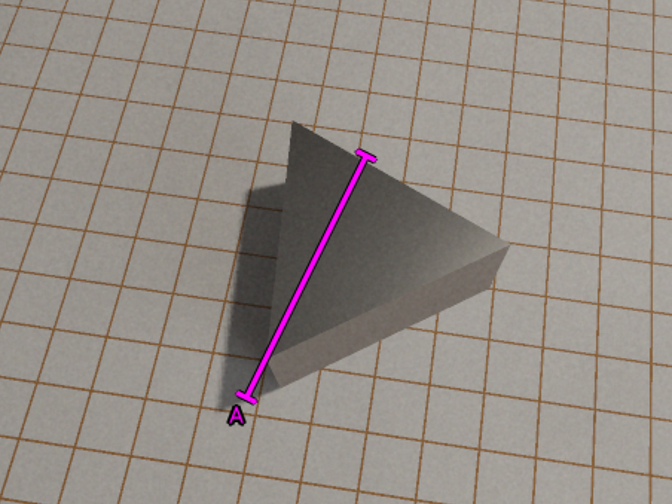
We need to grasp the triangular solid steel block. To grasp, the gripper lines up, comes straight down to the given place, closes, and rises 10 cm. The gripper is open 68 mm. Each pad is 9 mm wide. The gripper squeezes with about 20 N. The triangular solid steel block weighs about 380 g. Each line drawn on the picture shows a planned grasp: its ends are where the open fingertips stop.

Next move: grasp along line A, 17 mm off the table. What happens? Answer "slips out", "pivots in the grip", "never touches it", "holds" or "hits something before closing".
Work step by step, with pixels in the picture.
Open fingertips: (246, 397) and (366, 155)
Way in: clear.
The fingers overlap it by 15 mm from their tips.
Width at the pads: 52 mm
Once gripped, the pads press on it about 5° from head-on.
Weight: about 380 g
Center of mass: (357, 260), 13 mm horizontally from the middle of where it's gripped
The pads can hold that.
Answer: holds
